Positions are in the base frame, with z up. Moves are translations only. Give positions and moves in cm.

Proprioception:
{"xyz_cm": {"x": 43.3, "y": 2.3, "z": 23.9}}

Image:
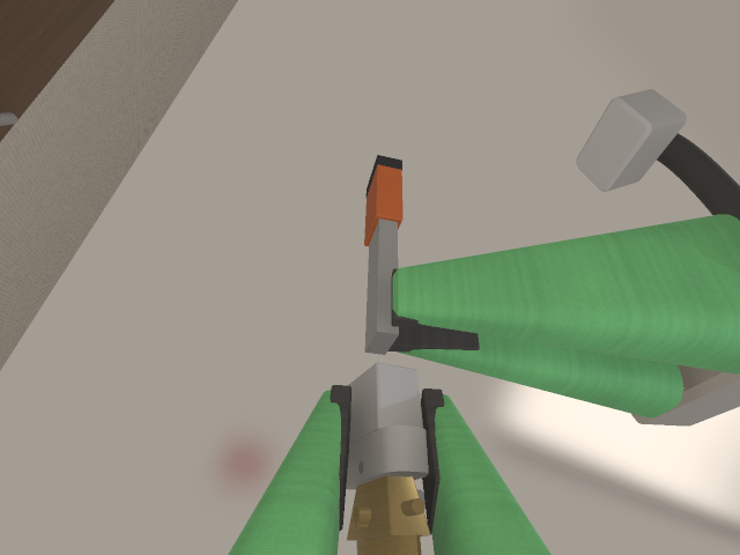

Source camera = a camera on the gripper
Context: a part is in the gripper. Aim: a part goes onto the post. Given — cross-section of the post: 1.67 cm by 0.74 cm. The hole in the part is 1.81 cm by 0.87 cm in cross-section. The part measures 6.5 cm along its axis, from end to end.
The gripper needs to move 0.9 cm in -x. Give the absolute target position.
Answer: {"x": 42.4, "y": 2.3, "z": 23.9}
